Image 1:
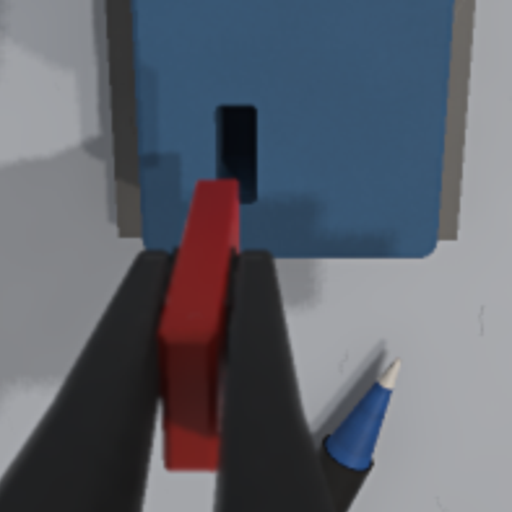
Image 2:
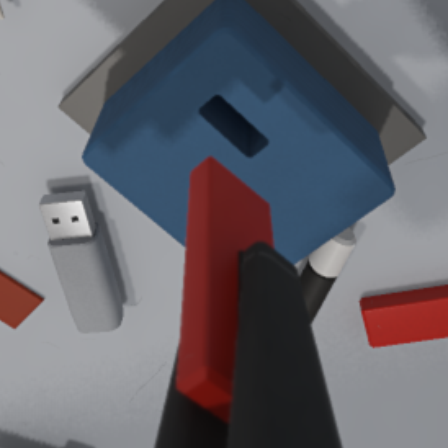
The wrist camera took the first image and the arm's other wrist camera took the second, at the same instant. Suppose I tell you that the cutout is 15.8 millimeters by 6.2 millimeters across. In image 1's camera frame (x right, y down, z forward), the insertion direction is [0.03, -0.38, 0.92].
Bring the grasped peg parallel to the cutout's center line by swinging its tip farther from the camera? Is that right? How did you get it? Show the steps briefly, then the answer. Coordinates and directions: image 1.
If it were straight, the grasped peg would be seen about 25° from end-on
It's seen about 22° from end-on
Its back end leans 25 - 22 = 3° closer to the camera, so its tip points farther from the camera
Answer: no
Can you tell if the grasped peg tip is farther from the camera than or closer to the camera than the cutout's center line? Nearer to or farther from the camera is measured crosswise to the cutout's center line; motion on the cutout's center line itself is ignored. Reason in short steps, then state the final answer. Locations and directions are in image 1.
Image 1: tip at (218, 231), cutout at (236, 155)
Image 2: tip at (230, 186), cutout at (233, 126)
Let g be the gap along the axis, d the offset away from image 1's camera, and s the offset to the right in image 1
s ≈ -1.4 mm
In image 1 it looks 10.0 mm out along the axis: 0.35 g + 0.94 d + 0.01 s = 10.0
In image 2 it looks 10.2 mm out along the axis: 0.5 g - 0.65 d + 0.57 s = 10.2
Solving: g = 24.2 mm, d = 1.7 mm
Answer: farther
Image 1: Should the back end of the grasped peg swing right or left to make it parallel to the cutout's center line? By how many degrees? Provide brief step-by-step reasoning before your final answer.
Tip at (218, 231)
30 mm back along its center line: (200, 337)
If it were straight, that would be at (205, 352)
The difference has a component of 6.1 px left
At about 9.79 px/mm, that's 6.1 / 9.79 = 0.6 mm
Its back end leans asin(0.6 / 30) = 1° that way, so its tip points right
Answer: 1° right
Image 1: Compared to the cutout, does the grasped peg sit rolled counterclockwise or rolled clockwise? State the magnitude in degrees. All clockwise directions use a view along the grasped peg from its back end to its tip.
1° counterclockwise
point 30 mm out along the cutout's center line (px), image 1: (229, 240)
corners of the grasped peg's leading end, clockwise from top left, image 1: (202, 182), (232, 182), (234, 279), (205, 278)
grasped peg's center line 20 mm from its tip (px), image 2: (232, 268)
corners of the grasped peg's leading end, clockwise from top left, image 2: (195, 170), (210, 157), (265, 202), (249, 214)
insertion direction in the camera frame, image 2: [0.08, -0.44, 0.90]
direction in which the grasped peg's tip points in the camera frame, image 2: [0.03, -0.46, 0.89]
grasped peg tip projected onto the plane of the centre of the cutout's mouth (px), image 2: (234, 117)
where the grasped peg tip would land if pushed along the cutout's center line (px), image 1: (226, 164)
